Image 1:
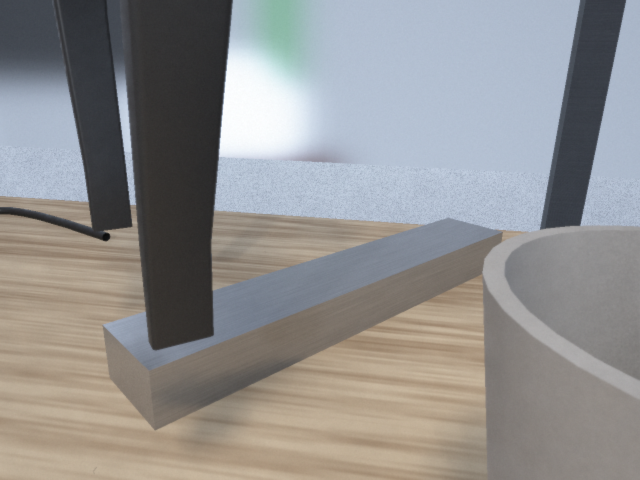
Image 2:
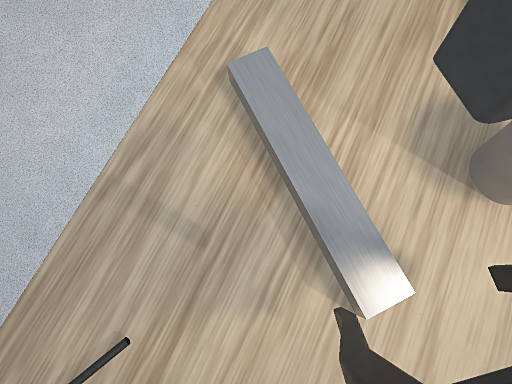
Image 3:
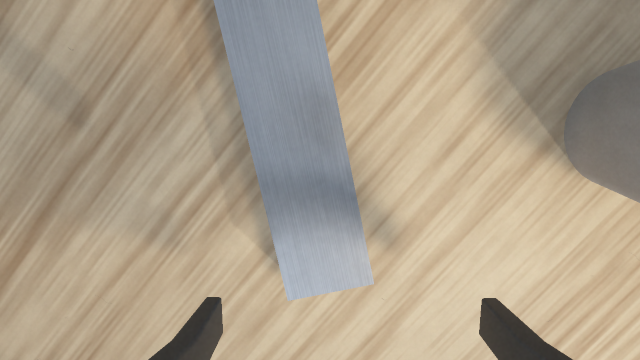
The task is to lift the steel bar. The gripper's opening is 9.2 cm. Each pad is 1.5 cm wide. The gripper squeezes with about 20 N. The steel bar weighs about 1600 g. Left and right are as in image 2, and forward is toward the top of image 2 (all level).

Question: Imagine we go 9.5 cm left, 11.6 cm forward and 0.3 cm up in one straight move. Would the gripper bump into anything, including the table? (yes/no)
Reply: no
